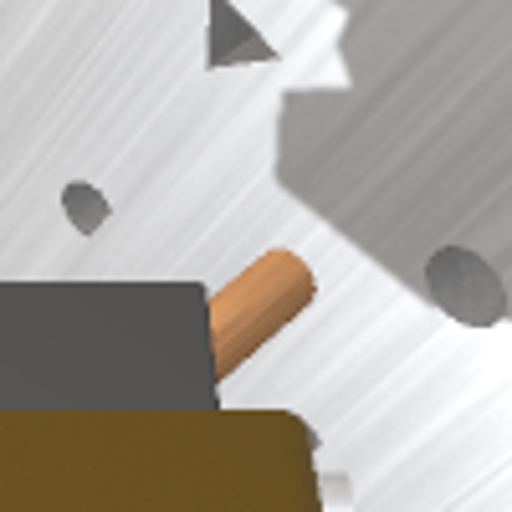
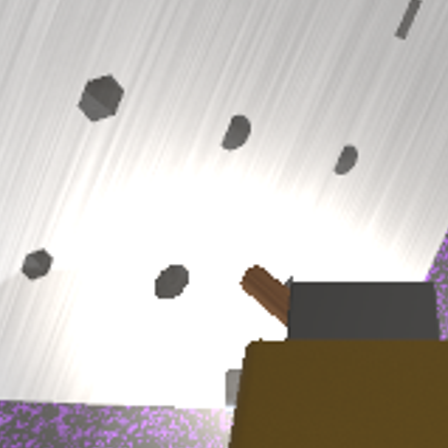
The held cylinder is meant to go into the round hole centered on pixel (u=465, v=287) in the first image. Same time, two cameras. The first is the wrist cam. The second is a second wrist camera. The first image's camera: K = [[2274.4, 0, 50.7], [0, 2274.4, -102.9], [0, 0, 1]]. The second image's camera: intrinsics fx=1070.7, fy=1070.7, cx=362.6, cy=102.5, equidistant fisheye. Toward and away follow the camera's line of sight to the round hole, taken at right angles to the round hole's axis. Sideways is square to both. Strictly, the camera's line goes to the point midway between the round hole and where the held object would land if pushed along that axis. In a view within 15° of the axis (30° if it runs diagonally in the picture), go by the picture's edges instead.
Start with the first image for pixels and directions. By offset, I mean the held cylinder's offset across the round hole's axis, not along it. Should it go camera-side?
Yes.
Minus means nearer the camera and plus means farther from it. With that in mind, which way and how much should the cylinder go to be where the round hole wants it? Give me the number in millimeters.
-5.4 mm
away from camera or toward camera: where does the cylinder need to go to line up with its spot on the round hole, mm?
toward camera, 5.4 mm
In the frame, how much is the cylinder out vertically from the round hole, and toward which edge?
8.4 mm, toward the top edge
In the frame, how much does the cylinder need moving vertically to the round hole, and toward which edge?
8.4 mm, toward the bottom edge
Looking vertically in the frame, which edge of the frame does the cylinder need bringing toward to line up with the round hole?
The bottom edge
